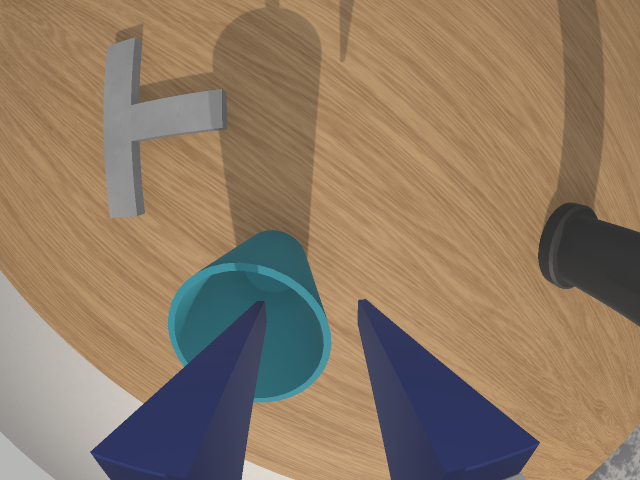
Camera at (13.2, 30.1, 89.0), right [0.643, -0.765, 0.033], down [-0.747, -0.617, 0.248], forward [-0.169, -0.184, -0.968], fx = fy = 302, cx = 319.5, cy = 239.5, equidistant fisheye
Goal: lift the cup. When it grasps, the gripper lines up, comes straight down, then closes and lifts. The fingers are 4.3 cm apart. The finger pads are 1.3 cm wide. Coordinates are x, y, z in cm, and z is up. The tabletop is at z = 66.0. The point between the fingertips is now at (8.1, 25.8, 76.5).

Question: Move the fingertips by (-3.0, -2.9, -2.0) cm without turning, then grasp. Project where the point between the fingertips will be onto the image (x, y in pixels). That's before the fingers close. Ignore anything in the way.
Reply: (316, 357)

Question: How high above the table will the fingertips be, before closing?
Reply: 8.4 cm

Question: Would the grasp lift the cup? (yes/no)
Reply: no

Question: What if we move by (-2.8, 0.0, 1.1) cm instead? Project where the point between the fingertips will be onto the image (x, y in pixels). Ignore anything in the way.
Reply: (273, 362)

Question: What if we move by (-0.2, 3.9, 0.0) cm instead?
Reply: (241, 263)
